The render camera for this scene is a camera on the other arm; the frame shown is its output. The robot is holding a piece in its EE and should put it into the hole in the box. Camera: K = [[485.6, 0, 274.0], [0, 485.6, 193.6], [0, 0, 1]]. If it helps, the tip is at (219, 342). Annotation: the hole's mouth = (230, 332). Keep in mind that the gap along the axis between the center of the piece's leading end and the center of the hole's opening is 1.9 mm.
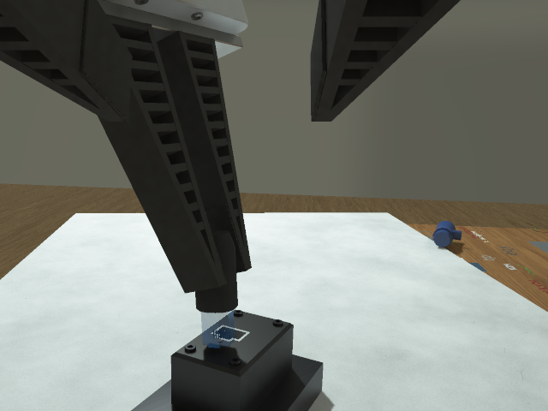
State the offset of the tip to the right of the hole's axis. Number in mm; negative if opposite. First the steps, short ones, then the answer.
Tip at (219, 342), hole at (230, 332)
Gap along the axis ≈ 1.9 mm
Pushed straight in, it lands at (219, 347)
Its miss has a component of 11.4 px to the left
Scale that way ≈ 2.37 px/mm
Offset = 11.4 / 2.37 = 4.8 mm
So: -4.8
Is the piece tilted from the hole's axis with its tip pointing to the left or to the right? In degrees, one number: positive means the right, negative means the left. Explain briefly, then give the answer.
Tip at (219, 342)
30 mm back along its center line: (215, 271)
If it were straight, that would be at (219, 273)
The difference has a component of 4.6 px to the left
At about 2.5 px/mm, that's 4.6 / 2.5 = 1.8 mm
Its tail end leans asin(1.8 / 30) = 3° that way, so its tip points to the right
So: 3
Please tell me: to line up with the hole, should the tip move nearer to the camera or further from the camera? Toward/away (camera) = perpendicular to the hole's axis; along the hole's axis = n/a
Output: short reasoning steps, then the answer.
Tip at (219, 342), hole at (230, 332)
Gap along the axis ≈ 1.9 mm
Pushed straight in, it lands at (219, 347)
Its miss has a component of 14.0 px nearer to the camera
Scale that way ≈ 1.14 px/mm
Offset = 14.0 / 1.14 = 12.3 mm
So: Further
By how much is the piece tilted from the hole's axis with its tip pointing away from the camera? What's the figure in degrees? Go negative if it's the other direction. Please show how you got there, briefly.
Tip at (219, 342)
30 mm back along its center line: (215, 271)
If it were straight, that would be at (219, 273)
The difference has a component of 2.6 px further from the camera
At about 0.86 px/mm, that's 2.6 / 0.86 = 3.0 mm
Its tail end leans asin(3.0 / 30) = 6° that way, so its tip points nearer to the camera
So: -6
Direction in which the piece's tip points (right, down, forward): [0.04, 0.99, 0.09]
